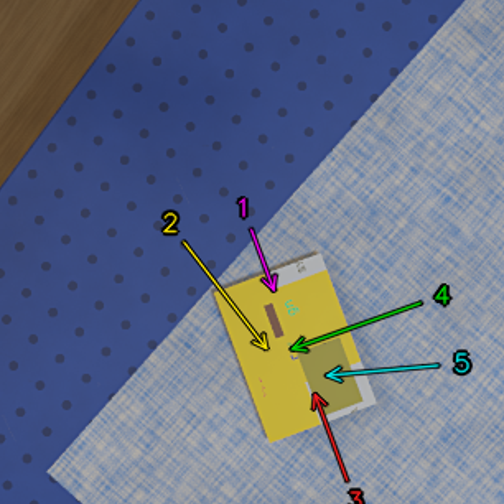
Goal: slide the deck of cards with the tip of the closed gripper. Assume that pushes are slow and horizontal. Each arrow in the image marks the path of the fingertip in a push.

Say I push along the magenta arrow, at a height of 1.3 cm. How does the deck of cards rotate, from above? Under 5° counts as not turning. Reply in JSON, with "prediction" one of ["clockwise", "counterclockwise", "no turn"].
{"prediction": "no turn"}
